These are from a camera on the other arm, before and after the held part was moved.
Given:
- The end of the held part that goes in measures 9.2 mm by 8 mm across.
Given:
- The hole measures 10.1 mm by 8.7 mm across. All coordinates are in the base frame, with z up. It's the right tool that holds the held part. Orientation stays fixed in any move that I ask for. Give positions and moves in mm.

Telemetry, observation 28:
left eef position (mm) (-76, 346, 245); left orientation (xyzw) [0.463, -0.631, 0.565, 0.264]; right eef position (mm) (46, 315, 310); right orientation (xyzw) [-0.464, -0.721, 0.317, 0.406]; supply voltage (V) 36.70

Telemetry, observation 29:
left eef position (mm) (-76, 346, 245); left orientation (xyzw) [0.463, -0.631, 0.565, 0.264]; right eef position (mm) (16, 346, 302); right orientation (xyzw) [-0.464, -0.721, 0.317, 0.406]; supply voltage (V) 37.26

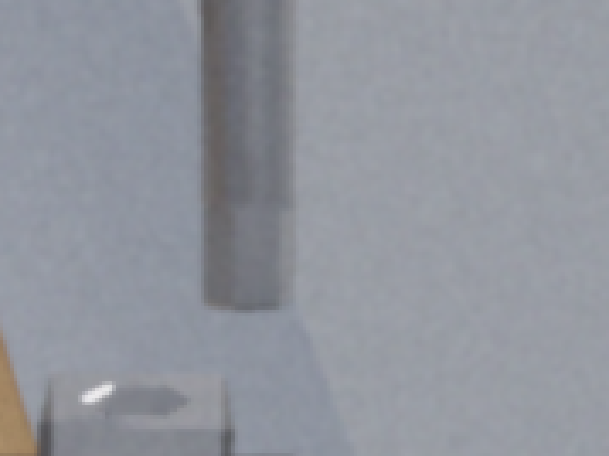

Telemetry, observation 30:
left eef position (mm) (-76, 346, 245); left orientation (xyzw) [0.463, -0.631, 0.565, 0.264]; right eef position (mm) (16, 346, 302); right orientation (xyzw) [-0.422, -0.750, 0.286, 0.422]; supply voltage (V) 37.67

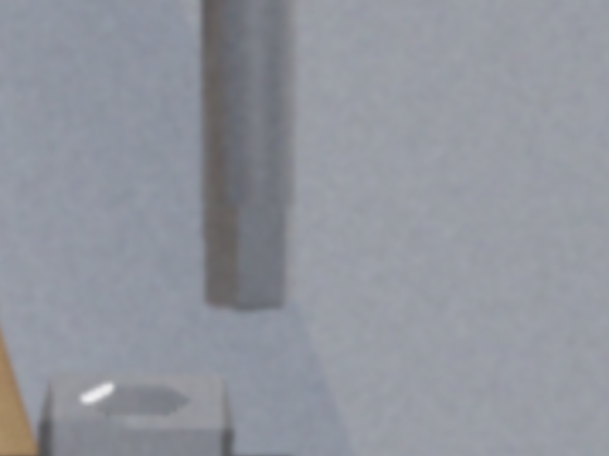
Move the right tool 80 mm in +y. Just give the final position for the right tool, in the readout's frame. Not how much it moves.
(16, 426, 302)
